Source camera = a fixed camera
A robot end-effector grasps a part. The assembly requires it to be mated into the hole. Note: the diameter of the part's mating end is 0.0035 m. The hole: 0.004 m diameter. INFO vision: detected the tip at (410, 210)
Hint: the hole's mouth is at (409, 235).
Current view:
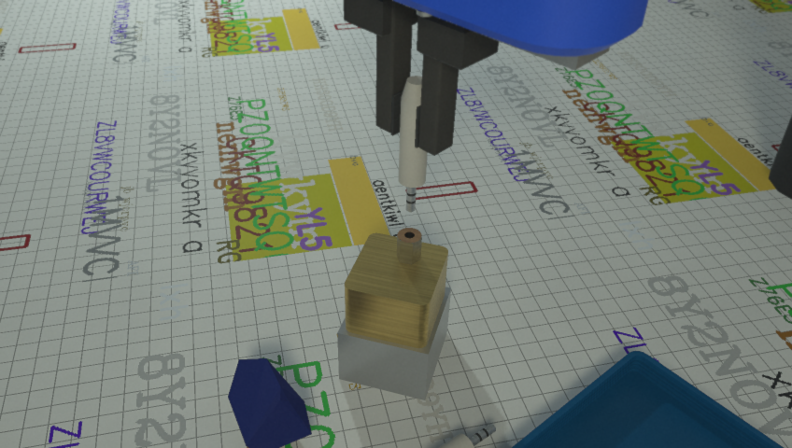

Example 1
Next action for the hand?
It's lined up and straight, so guide it straight in.
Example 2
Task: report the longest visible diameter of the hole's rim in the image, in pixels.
10
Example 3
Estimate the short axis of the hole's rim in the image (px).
6
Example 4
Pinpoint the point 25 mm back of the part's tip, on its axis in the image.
(413, 154)
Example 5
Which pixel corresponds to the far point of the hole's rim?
(409, 232)
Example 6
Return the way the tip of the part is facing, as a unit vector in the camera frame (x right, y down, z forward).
[-0.03, 0.79, 0.61]
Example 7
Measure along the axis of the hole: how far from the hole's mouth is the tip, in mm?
12 mm
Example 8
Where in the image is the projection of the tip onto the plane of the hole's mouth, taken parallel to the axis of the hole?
(409, 234)
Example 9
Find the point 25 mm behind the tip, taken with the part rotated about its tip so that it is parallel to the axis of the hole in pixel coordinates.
(412, 154)
